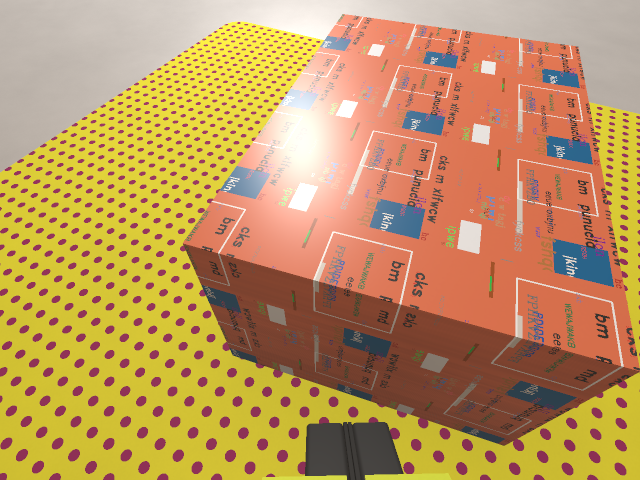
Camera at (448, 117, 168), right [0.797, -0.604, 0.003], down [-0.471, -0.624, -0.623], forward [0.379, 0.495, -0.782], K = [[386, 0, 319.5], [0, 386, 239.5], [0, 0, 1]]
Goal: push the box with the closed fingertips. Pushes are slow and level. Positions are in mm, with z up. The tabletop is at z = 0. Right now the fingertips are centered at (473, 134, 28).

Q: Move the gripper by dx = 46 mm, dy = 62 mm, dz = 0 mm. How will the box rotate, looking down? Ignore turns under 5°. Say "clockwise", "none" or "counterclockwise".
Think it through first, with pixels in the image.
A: The push goes from (347, 435) to (337, 249).
In the image, it goes mostly up.
The center of mass is at (410, 196). Projected to the push's height, it's at (405, 214).
The push's line passes left of the center of mass.
Pushing up, left of the center of mass, turns it clockwise.
Answer: clockwise
